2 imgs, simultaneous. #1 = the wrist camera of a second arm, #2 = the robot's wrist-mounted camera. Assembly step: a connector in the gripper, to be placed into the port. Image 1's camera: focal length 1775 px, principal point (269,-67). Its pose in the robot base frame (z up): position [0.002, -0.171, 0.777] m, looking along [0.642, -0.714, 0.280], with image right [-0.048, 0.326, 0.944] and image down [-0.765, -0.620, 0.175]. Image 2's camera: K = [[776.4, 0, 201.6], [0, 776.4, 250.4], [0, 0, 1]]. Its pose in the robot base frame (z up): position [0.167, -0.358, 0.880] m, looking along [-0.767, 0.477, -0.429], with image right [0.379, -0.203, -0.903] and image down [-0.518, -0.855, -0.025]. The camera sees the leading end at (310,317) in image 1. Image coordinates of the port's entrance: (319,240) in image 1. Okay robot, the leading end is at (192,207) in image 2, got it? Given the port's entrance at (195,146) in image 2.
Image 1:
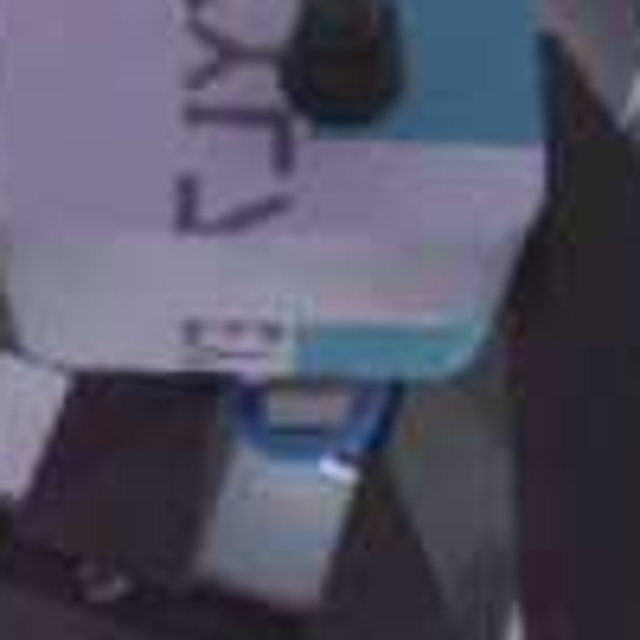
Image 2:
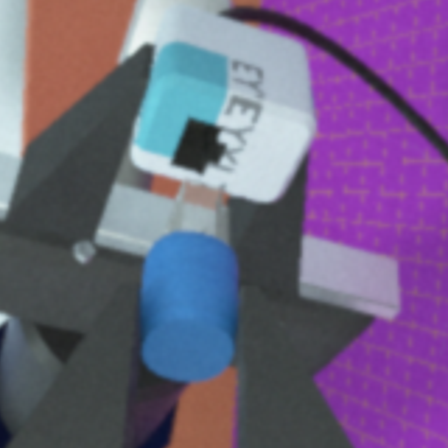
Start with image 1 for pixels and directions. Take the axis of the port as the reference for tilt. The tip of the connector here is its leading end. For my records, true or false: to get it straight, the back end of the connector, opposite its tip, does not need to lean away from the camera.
True
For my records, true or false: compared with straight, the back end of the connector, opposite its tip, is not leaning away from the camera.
False
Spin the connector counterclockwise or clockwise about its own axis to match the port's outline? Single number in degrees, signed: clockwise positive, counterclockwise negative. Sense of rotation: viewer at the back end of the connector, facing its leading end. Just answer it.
0.0
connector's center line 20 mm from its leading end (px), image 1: (304,368)
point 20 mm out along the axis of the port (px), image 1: (307,326)
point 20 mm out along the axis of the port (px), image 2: (192,216)
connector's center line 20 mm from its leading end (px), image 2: (190,285)
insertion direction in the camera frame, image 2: [0.02, -0.69, 0.72]
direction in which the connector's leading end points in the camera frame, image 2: [0.01, -0.64, 0.77]
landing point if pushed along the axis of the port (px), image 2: (195,146)
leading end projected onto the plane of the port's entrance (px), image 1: (320,239)
